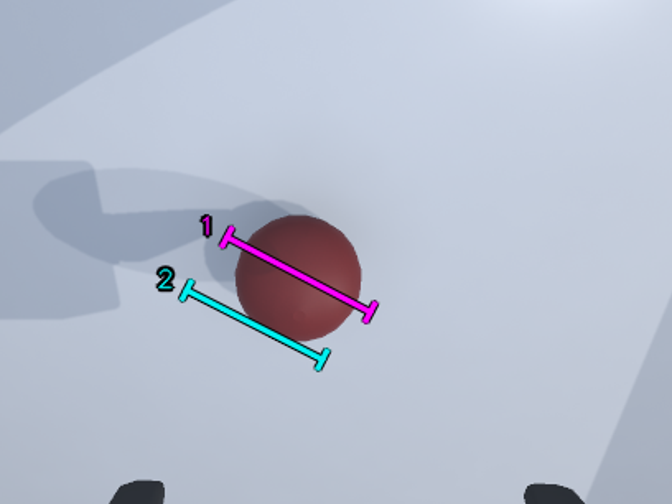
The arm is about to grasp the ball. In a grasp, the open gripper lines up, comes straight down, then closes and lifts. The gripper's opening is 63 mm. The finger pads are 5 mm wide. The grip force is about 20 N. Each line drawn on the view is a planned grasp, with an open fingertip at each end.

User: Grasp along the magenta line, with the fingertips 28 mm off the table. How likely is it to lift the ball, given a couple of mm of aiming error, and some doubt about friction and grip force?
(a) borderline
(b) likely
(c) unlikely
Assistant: b
